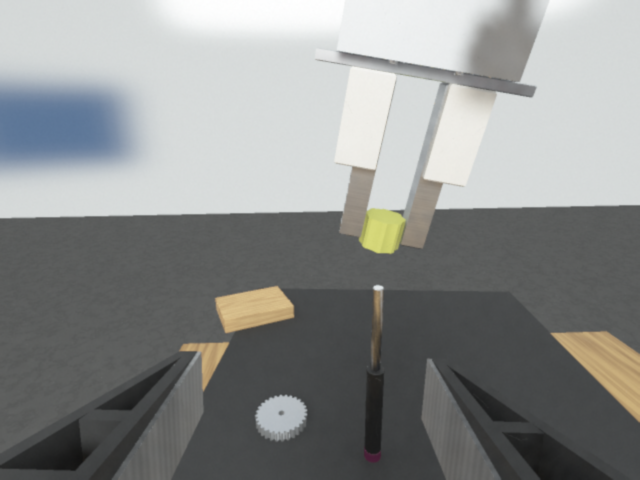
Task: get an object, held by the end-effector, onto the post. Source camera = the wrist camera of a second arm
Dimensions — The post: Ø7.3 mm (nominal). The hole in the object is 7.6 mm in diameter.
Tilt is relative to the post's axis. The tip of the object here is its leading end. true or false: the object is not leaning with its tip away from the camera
false

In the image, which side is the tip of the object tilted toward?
Left

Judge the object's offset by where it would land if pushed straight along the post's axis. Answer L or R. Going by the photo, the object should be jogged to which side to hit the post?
R
